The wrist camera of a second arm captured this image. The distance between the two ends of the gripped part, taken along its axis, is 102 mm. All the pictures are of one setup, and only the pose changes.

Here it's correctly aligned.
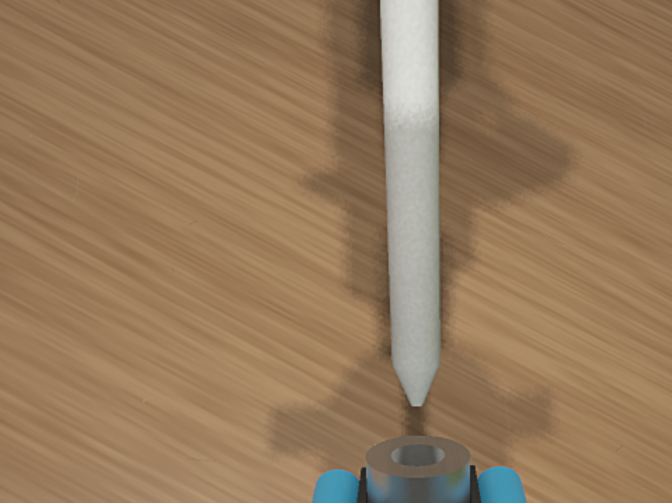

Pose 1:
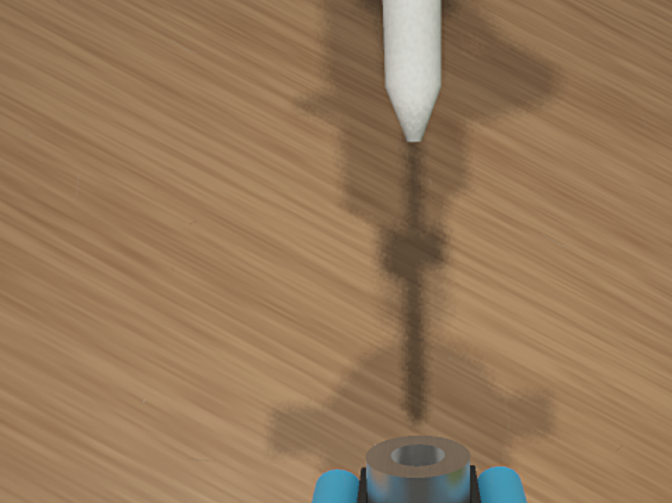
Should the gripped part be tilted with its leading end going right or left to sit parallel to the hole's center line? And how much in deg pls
0°

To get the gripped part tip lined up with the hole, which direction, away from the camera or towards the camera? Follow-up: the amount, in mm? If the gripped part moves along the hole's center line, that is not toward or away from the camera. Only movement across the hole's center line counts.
Away, 0.4 mm

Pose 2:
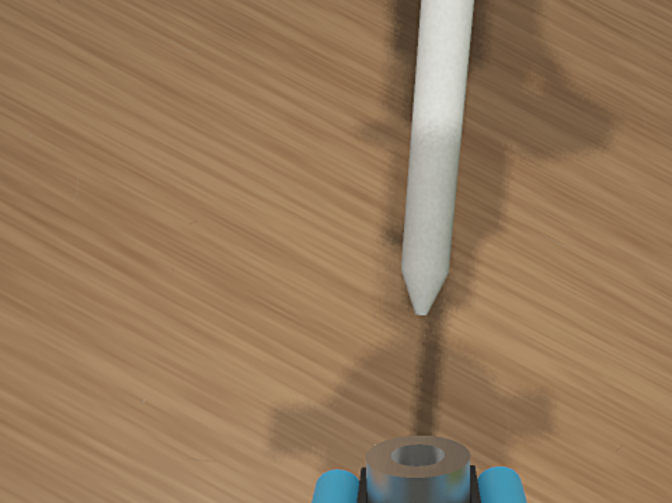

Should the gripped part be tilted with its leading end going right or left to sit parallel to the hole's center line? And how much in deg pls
Right, 6°

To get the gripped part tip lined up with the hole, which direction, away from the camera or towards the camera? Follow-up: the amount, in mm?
Towards, 5.9 mm

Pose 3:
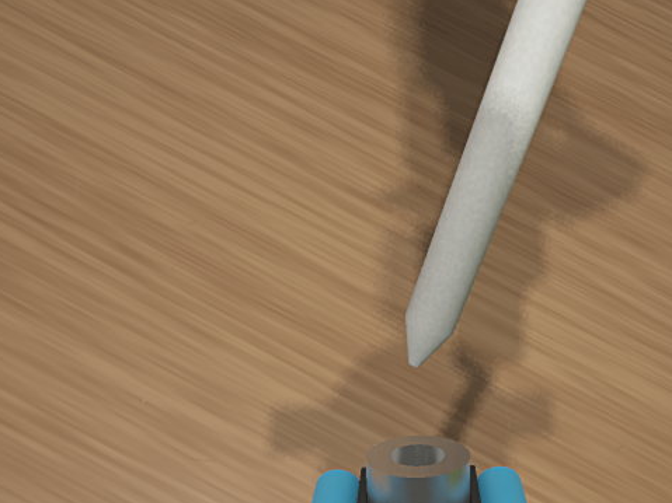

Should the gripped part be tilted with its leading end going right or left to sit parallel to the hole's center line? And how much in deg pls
Right, 20°

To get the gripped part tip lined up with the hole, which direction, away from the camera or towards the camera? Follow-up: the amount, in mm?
Away, 3.4 mm

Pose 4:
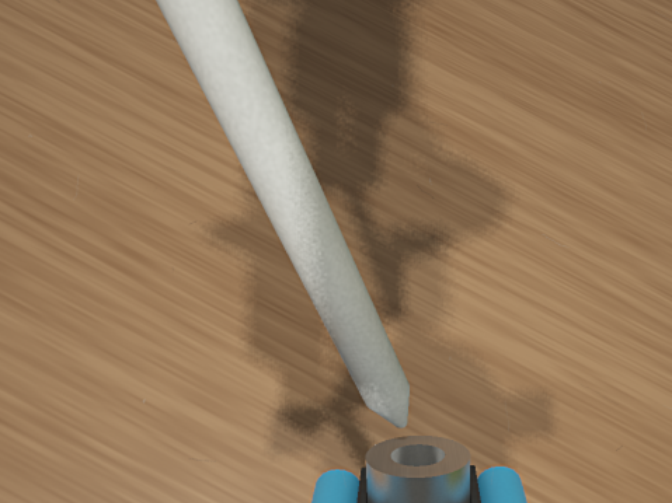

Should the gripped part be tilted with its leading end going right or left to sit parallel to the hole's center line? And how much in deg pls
Left, 18°

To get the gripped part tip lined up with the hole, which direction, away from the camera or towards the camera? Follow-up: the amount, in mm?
Towards, 2.4 mm

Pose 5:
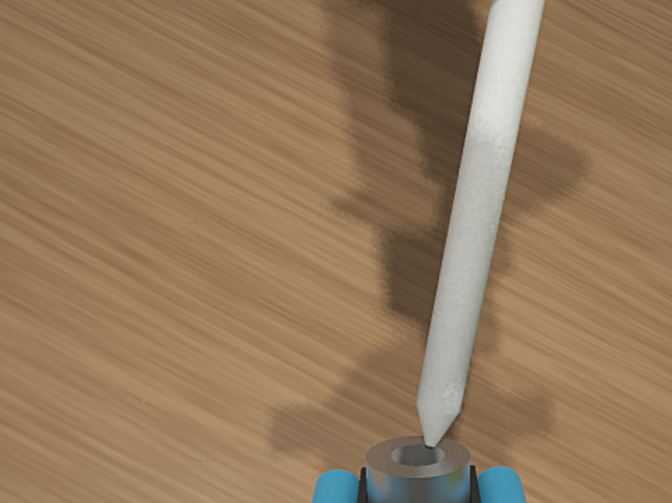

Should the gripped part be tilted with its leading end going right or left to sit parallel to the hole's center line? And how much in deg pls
Right, 11°

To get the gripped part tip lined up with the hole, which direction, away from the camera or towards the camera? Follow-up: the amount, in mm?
Towards, 4.0 mm

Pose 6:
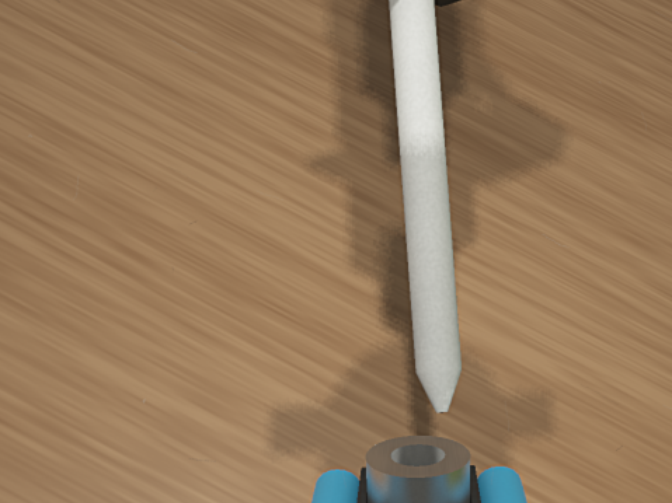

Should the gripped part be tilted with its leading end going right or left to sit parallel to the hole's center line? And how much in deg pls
Left, 3°

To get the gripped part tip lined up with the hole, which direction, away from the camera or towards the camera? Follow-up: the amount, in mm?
Towards, 2.4 mm

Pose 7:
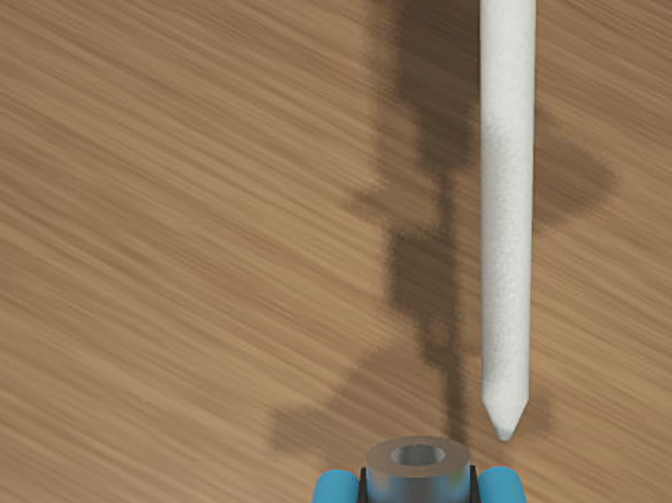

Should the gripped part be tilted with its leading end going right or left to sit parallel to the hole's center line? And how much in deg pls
Left, 1°

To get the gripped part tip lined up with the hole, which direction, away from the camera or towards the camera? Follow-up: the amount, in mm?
Towards, 1.8 mm
